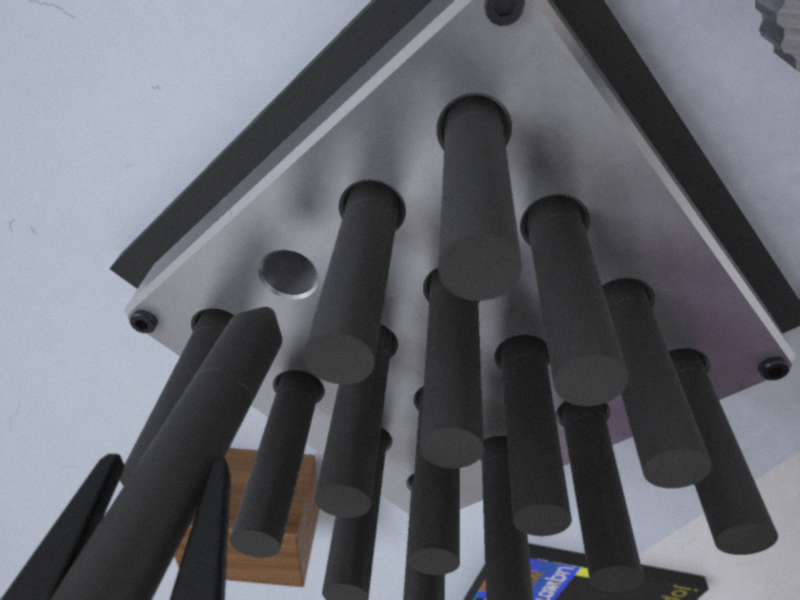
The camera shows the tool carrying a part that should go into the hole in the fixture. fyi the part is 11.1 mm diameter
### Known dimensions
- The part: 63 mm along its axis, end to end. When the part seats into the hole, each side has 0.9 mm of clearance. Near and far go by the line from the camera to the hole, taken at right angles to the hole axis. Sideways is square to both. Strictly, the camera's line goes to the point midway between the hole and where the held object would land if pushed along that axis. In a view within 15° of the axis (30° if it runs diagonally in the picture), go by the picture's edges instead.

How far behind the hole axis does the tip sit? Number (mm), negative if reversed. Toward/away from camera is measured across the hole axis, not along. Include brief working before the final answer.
Tip at (267, 313), hole at (288, 275)
Gap along the axis ≈ 19.1 mm
Pushed straight in, it lands at (287, 260)
Its miss has a component of 13.7 px toward the viewer
Scale that way ≈ 3.37 px/mm
Offset = 13.7 / 3.37 = 4.1 mm
Final answer: -4.1
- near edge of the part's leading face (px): (269, 307)
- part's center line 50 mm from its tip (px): (143, 530)
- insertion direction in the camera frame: [0.08, -0.62, 0.78]
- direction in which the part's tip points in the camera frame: [0.18, -0.60, 0.78]
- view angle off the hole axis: 39°
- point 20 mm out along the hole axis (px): (267, 331)
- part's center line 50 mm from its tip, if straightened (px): (180, 539)
